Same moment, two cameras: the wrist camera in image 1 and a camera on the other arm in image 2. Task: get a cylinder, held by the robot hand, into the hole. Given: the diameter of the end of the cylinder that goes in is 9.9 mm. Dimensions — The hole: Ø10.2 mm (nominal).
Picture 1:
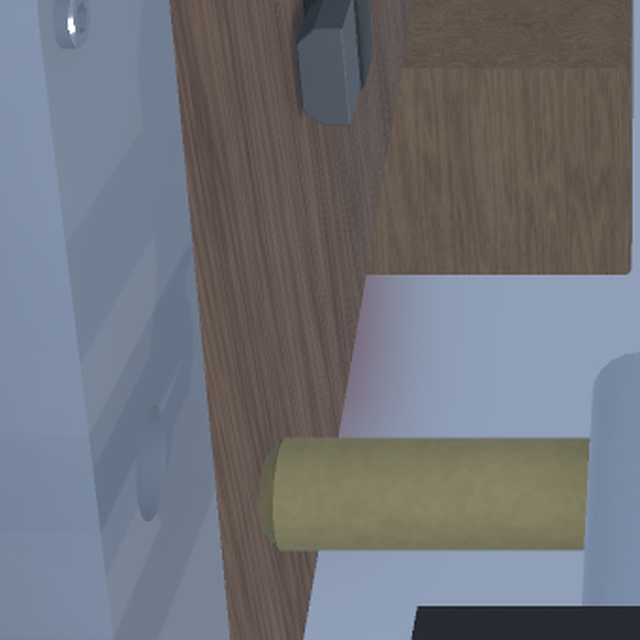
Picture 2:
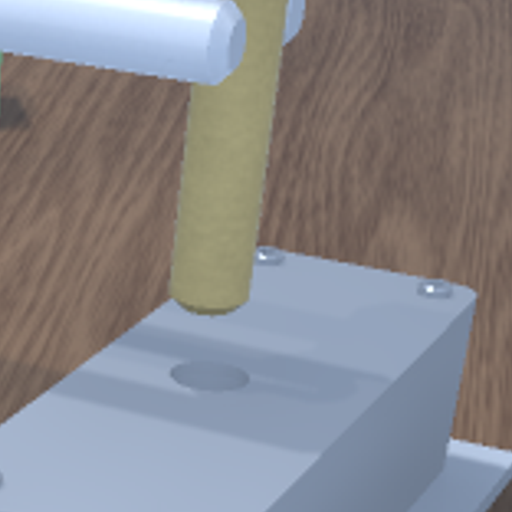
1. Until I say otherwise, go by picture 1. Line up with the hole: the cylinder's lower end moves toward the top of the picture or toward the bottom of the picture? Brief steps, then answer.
Tip at (266,494), hole at (151,463)
Gap along the axis ≈ 10.2 mm
Pushed straight in, it lands at (153,494)
Its miss has a component of 30.6 px toward the bottom of the picture
Scale that way ≈ 11.43 px/mm
Offset = 30.6 / 11.43 = 2.7 mm
Answer: up
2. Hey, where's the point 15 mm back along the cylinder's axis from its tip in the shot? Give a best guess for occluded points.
(433,494)
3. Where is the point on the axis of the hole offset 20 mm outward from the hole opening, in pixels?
(374,463)
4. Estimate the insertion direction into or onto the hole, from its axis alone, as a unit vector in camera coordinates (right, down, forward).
[-1.00, 0.00, 0.00]
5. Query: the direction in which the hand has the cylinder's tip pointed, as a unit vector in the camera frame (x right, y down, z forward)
[-1.00, 0.00, 0.00]
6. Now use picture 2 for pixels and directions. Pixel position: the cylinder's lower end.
(207,306)
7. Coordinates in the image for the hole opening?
(209,376)
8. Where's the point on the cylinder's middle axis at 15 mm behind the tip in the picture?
(221,186)
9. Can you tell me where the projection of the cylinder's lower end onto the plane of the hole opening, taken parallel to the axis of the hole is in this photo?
(198,383)
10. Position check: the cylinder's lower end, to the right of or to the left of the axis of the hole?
left
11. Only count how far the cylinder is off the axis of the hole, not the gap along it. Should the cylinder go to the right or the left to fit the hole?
It should go to the right.
